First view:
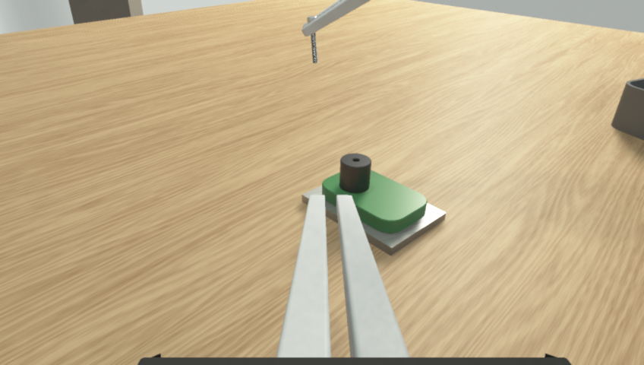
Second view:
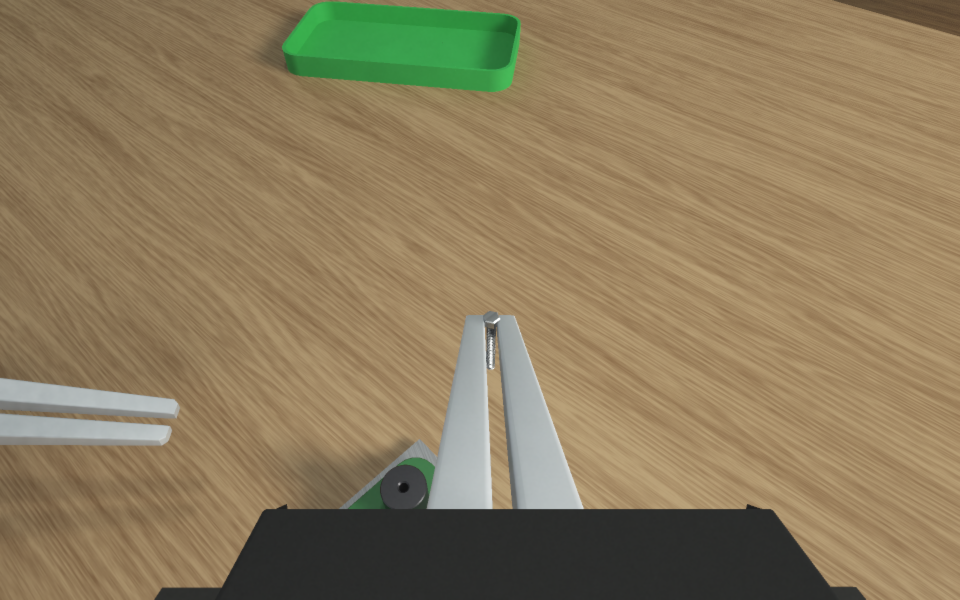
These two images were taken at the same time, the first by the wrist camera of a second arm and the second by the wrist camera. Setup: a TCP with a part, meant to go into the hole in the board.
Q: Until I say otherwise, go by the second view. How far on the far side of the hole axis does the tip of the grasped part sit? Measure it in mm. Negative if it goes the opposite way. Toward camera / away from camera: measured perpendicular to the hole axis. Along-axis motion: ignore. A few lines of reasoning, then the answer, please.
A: The second view: leading end at [490, 366], hole at [403, 486]
The first view: leading end at [315, 62], hole at [355, 159]
Let g be the gap along the axis, d the offset away from the second view's camera, and s the offset to the right in the second view
s ≈ 34.0 mm
In the second view it looks 27.0 mm out along the axis: 0.36 g + 0.91 d - 0.21 s = 27.0
In the first view it looks 52.7 mm out along the axis: 0.89 g - 0.09 d + 0.44 s = 52.7
Solving: g = 44.4 mm, d = 19.9 mm
=> 19.9
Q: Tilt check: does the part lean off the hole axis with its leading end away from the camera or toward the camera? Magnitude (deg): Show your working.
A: If it were straight, the part would be seen about 32° from end-on
It's seen about 37° from end-on
Its rear end leans 37 - 32 = 5° away from the camera, so its leading end points toward the camera
=> Toward, 5°
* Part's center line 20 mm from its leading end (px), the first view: [312, 25]
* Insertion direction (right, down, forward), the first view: [-0.02, 0.87, 0.50]
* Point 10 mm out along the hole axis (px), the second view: [400, 476]
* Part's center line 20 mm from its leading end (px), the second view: [491, 326]
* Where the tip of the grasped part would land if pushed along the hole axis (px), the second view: [487, 426]
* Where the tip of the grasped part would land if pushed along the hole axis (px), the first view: [314, 135]
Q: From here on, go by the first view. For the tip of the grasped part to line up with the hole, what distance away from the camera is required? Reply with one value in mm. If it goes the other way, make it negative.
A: -30.8
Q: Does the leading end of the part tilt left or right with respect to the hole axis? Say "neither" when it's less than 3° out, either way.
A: Right
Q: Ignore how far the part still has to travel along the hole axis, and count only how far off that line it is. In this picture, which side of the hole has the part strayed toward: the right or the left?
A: It has strayed toward the left.
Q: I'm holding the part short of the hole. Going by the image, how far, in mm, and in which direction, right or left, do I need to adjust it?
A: 24.7 mm, right
